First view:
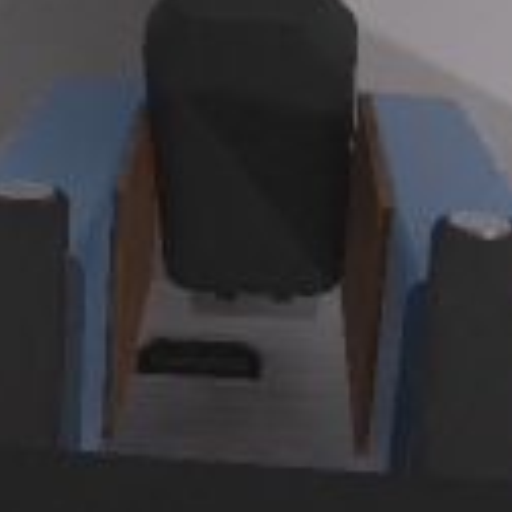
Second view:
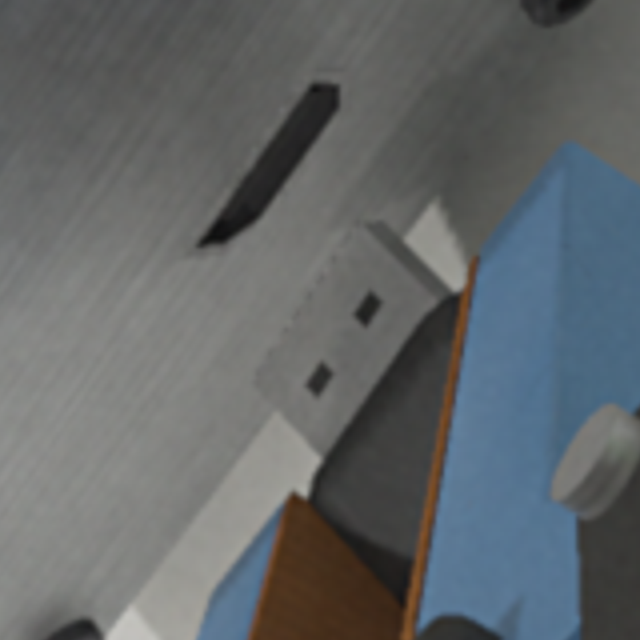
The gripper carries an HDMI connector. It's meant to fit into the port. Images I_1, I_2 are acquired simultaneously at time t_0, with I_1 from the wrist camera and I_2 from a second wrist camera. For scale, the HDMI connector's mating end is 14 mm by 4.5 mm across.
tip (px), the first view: [256, 301]
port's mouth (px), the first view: [198, 358]
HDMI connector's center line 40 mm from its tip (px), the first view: [251, 65]
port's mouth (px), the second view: [275, 165]
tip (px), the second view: [323, 299]
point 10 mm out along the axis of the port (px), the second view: [369, 272]
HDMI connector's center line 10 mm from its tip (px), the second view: [420, 400]
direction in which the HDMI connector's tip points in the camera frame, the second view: [-0.68, -0.66, 0.33]
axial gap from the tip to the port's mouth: 6.5 mm
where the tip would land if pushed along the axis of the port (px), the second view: [265, 231]
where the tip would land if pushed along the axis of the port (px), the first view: [253, 331]

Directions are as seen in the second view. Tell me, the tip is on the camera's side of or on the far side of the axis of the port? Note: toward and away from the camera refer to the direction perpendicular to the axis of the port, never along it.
far side

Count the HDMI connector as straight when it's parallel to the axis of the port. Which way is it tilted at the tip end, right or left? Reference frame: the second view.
left

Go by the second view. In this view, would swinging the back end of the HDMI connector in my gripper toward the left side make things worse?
No

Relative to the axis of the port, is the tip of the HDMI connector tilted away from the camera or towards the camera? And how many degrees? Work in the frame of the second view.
away, 2°
